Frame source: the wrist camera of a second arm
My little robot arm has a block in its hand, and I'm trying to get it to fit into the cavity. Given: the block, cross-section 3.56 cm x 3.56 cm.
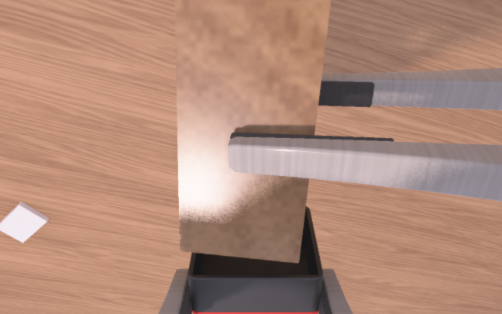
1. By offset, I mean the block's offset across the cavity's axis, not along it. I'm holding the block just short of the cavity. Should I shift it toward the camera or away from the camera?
I should shift it away from the camera.
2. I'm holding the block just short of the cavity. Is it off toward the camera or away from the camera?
It's off toward the camera.
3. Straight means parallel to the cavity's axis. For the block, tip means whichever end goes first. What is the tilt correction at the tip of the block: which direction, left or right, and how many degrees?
Right, 3°
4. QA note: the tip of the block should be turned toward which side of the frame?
Right
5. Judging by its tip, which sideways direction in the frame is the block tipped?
Left
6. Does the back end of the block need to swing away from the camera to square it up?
No
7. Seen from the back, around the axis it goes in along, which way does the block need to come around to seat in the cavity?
Counterclockwise
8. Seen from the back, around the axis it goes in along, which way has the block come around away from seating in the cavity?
Clockwise
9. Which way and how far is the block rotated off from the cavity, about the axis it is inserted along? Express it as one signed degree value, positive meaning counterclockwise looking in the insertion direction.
-6°
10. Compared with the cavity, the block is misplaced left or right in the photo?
Left
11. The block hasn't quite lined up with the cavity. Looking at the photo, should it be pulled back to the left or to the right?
It should be pulled back to the right.
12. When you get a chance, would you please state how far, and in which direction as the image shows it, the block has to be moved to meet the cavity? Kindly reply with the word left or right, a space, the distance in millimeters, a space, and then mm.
right 3.2 mm
